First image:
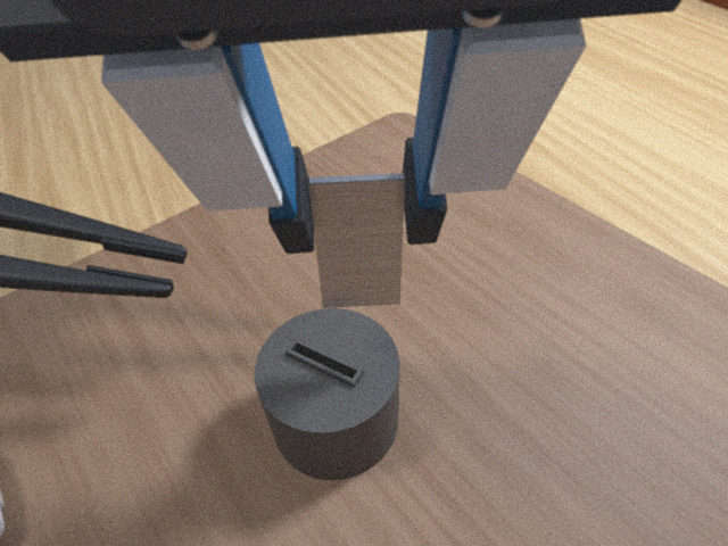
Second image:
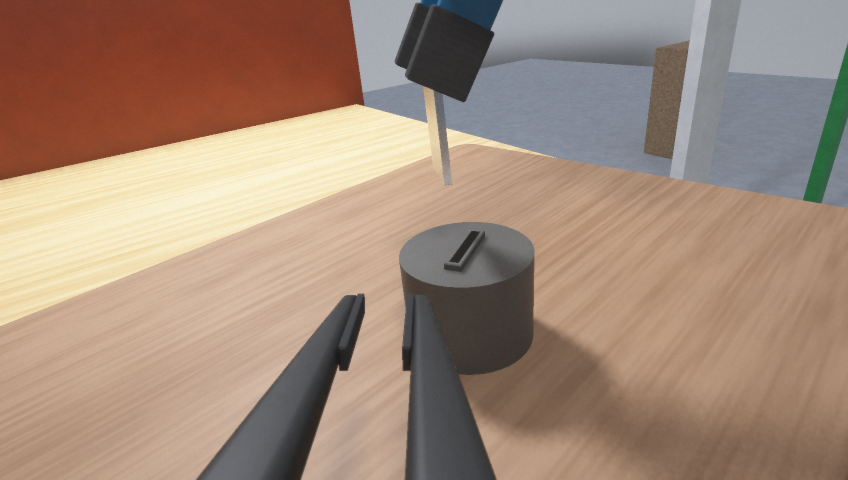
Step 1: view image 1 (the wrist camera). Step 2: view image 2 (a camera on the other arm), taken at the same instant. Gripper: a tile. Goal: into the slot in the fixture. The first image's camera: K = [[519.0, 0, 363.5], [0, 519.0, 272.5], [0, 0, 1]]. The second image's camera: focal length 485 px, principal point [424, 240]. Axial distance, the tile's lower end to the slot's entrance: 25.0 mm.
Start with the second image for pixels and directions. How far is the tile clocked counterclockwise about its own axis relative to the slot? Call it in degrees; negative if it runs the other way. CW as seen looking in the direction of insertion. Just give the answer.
32.3
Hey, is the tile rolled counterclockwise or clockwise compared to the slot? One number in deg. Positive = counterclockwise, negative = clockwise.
32.3
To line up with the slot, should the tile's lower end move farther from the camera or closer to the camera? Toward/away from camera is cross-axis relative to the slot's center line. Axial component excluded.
closer
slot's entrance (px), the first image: [323, 360]
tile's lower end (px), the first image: [361, 303]
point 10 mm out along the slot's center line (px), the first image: [320, 343]
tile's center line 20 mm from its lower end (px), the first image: [359, 259]
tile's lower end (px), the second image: [442, 174]
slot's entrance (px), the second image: [465, 245]
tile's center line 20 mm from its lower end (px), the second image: [436, 124]
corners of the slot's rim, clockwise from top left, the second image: [471, 230], [480, 231], [458, 263], [448, 261]
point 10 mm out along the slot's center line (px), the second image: [464, 222]
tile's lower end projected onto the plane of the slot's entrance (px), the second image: [446, 231]
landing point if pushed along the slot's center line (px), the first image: [364, 346]
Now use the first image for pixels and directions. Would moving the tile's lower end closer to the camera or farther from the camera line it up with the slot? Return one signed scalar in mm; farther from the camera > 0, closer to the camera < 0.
-3.5
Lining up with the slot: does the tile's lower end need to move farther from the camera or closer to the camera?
closer
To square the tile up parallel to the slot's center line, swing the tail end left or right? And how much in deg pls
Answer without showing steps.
1.4° left
